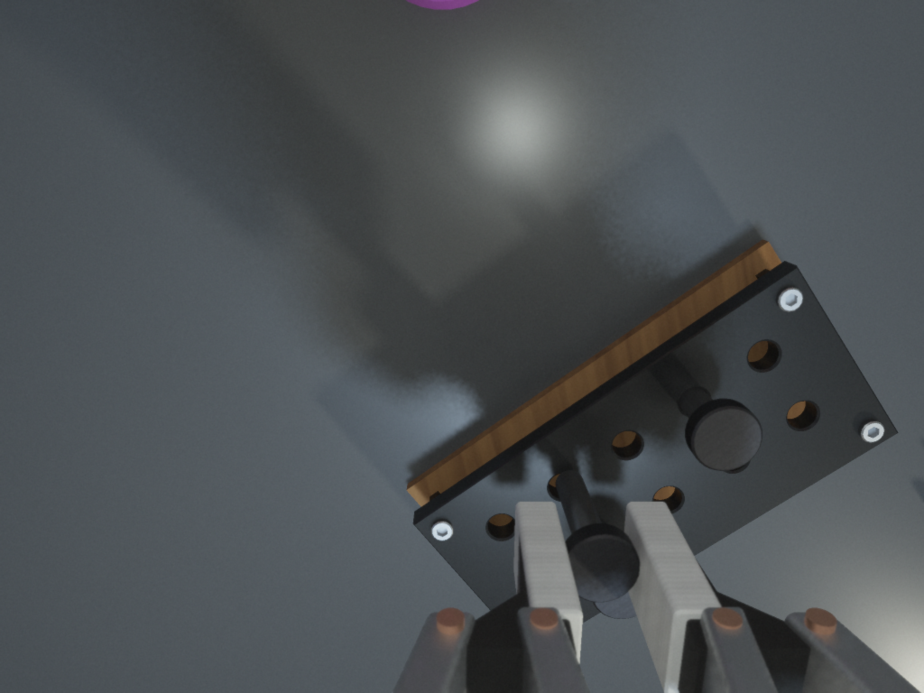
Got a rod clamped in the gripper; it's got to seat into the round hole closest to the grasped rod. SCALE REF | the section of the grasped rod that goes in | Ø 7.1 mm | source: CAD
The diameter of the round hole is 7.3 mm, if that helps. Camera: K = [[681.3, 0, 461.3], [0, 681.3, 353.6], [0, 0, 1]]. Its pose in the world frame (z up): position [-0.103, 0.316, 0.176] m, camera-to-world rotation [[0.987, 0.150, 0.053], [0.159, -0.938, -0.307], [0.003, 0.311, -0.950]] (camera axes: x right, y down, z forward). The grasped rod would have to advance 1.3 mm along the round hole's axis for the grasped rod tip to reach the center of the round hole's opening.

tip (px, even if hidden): (568, 481)
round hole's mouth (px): (563, 487)
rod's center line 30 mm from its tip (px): (593, 545)
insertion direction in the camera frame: [0.00, -0.31, 0.95]
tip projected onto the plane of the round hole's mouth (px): (568, 479)

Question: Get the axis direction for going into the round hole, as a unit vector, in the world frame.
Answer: [0.00, 0.00, -1.00]

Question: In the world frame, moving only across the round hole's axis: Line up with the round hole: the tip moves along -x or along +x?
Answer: -x

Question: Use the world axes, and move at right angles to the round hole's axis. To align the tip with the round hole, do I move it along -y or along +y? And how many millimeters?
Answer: -y, 2.4 mm

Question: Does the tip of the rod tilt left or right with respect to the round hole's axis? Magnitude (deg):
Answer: left, 1.6°

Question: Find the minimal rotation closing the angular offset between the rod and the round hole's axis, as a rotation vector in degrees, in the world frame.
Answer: [3, -1, 0]

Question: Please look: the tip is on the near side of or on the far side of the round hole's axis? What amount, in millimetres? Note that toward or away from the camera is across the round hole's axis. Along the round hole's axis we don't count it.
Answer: near side, 1.8 mm

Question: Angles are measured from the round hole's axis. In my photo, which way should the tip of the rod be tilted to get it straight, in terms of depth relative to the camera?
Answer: Toward the camera

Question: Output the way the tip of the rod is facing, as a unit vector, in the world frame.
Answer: [-0.01, -0.04, -1.00]
